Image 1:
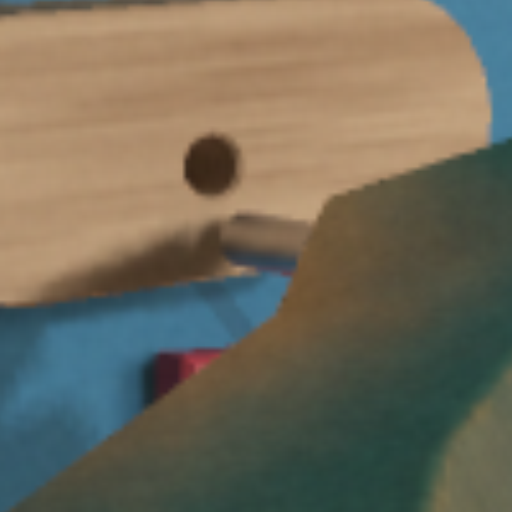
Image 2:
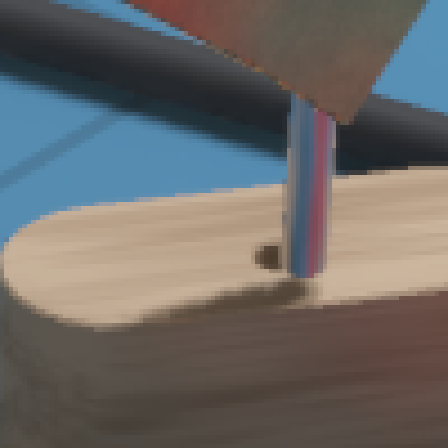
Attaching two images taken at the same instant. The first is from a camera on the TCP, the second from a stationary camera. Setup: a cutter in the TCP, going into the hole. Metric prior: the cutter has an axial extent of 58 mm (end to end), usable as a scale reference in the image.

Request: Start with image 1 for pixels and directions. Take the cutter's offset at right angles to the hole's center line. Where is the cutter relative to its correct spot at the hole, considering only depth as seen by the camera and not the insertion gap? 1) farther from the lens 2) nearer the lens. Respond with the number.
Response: 1
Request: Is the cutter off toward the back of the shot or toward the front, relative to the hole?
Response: Toward the back
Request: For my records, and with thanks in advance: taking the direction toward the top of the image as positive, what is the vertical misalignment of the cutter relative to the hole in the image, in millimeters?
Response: -4.7 mm
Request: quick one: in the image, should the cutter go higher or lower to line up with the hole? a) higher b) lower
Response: a
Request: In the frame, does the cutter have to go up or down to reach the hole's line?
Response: It has to go up in the frame.
